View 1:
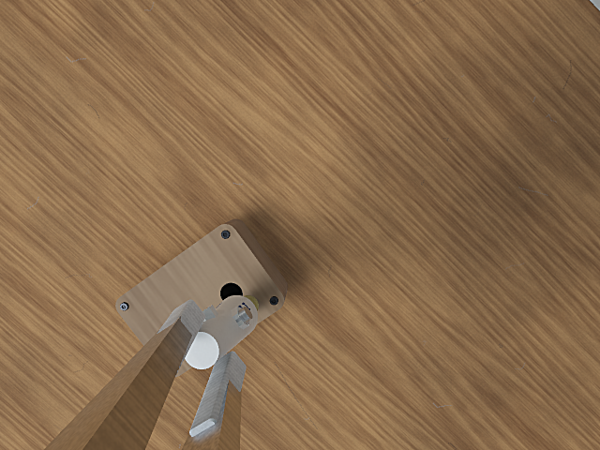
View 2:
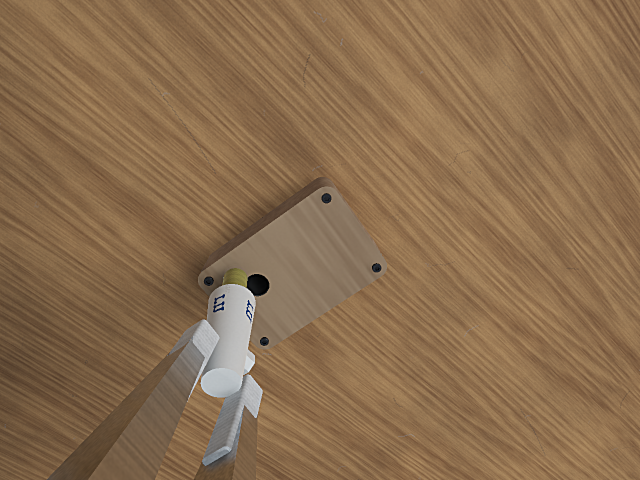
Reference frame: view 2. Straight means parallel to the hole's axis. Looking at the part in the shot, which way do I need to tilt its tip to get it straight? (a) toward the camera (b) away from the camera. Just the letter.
b
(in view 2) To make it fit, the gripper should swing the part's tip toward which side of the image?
Right
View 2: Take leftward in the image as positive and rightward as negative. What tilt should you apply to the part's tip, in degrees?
-5.2°
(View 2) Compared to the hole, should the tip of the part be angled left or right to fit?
Right.
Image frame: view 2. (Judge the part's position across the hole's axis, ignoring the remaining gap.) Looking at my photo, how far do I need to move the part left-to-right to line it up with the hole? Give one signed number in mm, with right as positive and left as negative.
+10.6 mm
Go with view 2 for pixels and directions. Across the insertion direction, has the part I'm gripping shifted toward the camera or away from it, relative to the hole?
It has shifted toward the camera.
